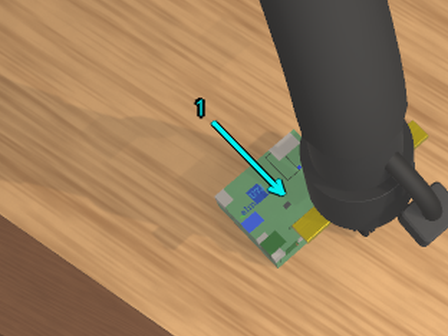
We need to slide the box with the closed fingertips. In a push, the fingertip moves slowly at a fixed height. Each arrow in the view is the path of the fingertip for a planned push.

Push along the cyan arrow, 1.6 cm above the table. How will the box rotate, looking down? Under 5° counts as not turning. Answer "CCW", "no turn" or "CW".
no turn
